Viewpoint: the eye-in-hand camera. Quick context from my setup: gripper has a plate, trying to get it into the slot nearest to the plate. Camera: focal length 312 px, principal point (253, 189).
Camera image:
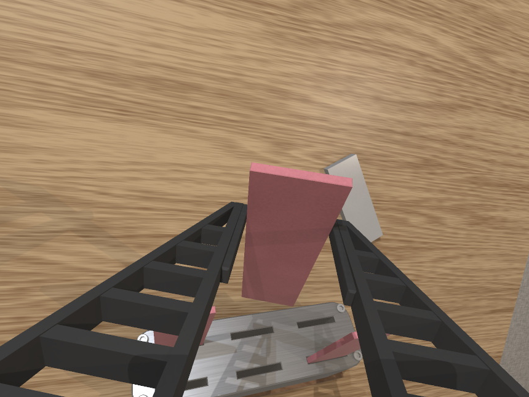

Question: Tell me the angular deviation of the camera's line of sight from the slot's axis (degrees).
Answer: 19
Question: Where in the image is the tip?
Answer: (267, 299)
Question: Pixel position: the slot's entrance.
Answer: (252, 332)
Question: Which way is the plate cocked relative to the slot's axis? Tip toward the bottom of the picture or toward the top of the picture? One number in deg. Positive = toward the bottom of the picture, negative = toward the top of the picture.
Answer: -1
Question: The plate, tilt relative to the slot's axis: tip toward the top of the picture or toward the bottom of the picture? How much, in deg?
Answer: 1° up
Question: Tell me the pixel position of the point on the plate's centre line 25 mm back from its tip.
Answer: (272, 280)
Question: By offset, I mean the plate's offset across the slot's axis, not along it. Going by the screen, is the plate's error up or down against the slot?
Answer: The error is up on the screen.
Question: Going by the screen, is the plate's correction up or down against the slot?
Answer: The correction is down on the screen.
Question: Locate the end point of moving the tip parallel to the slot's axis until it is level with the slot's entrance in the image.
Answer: (248, 324)
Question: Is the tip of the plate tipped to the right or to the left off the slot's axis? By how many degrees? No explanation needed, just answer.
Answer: 10° right
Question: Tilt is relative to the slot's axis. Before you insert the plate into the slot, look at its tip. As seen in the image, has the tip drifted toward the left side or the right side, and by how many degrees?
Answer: The right side, 10 degrees
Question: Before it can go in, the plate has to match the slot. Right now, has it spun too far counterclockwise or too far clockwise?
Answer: clockwise
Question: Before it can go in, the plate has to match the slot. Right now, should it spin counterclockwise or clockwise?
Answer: counterclockwise
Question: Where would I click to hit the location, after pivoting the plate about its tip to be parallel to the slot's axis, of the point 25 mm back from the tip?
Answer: (281, 280)
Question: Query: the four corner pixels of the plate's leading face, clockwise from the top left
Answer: (242, 291), (293, 300), (293, 306), (241, 297)
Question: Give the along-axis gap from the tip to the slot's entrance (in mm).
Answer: 47.0
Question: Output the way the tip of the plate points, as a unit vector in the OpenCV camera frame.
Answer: [-0.05, 0.61, 0.79]
